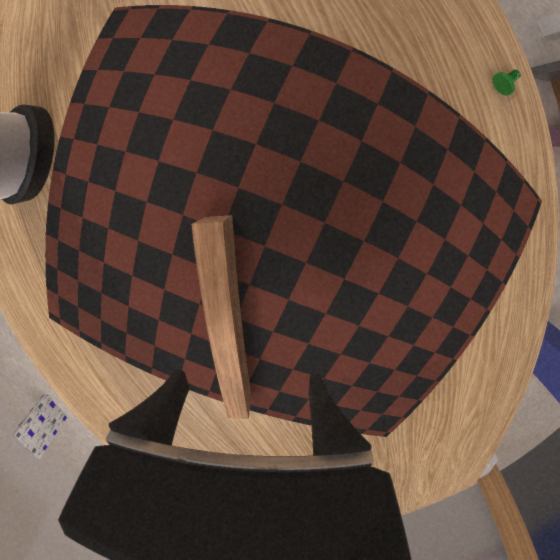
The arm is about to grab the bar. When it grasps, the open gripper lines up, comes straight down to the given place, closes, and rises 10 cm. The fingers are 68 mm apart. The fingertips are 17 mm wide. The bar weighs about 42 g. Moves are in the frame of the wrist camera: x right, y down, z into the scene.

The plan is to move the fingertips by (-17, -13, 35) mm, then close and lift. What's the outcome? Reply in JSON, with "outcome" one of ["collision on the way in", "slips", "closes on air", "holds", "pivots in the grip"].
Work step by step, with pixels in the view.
Open fingertips: (180, 341) and (277, 345)
Their height above the table: 21 mm
Way in: clear.
The fingers overlap it by 4 mm from their tips.
Width at the pads: 17 mm
Once gripped, the pads press on it head-on.
Weight: about 42 g
Center of mass: (226, 334), 2 mm horizontally from the middle of where it's gripped
The pads can hold that.
Answer: {"outcome": "holds"}
